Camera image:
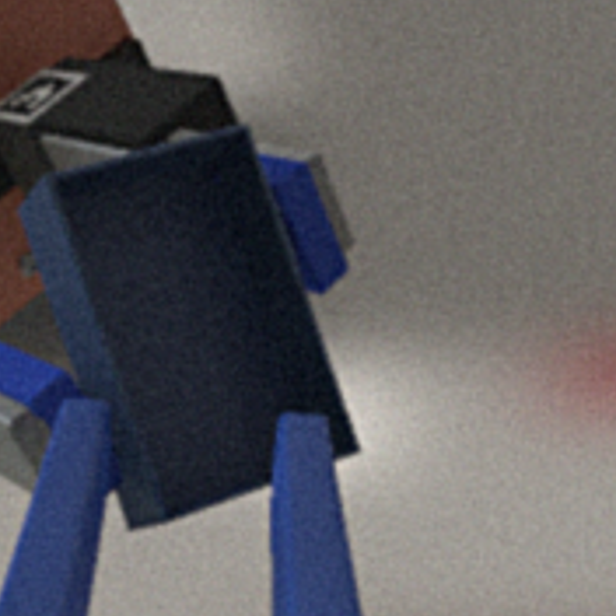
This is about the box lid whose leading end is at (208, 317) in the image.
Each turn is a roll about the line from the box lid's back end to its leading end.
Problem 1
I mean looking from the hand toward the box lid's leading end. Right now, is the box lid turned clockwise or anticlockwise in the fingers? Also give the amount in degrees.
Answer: 23° anticlockwise
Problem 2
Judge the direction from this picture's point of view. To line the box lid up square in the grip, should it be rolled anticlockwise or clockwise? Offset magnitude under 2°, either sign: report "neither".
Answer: Anticlockwise
